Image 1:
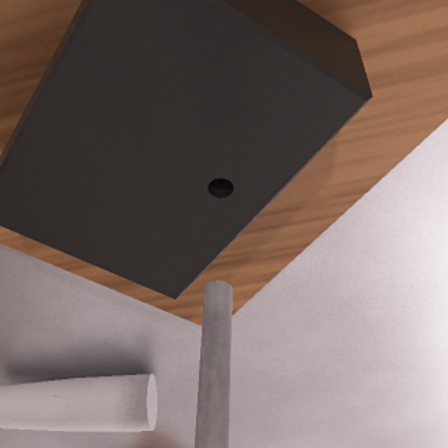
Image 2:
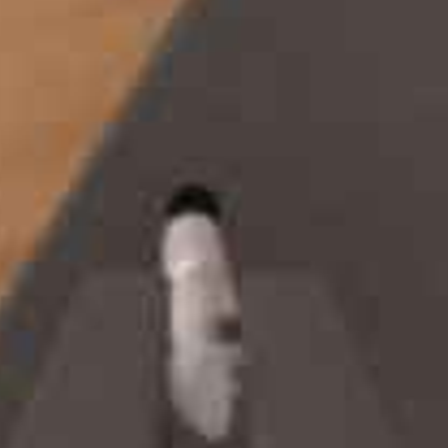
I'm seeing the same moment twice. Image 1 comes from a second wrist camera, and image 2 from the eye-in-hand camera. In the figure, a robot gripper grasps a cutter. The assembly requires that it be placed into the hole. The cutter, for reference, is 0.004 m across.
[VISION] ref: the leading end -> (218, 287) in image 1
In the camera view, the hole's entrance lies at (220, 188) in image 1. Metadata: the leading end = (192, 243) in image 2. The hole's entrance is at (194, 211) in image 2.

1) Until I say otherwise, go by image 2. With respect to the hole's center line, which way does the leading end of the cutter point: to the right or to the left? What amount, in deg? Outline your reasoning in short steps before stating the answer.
Leading end at (192, 243)
50 mm back along its center line: (207, 365)
If it were straight, that would be at (190, 402)
The difference has a component of 16.9 px to the right
At about 20.71 px/mm, that's 16.9 / 20.71 = 0.8 mm
Its back end leans asin(0.8 / 50) = 1° that way, so its leading end points to the left
So: left, 1 degree
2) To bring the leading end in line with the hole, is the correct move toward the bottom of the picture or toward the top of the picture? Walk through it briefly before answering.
Leading end at (192, 243), hole at (194, 211)
Gap along the axis ≈ 20.9 mm
Pushed straight in, it lands at (193, 202)
Its miss has a component of 8.9 px toward the top of the picture
Scale that way ≈ 12.79 px/mm
Offset = 8.9 / 12.79 = 0.7 mm
So: down
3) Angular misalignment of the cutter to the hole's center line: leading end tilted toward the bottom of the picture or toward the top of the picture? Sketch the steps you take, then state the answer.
Leading end at (192, 243)
50 mm back along its center line: (207, 365)
If it were straight, that would be at (190, 402)
The difference has a component of 37.1 px toward the top of the picture
At about 21.21 px/mm, that's 37.1 / 21.21 = 1.7 mm
Its back end leans asin(1.7 / 50) = 2° that way, so its leading end points toward the bottom of the picture
So: down
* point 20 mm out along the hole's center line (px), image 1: (218, 279)
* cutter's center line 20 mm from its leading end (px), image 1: (212, 418)
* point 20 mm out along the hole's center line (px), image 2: (193, 251)
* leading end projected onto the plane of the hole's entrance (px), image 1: (220, 191)
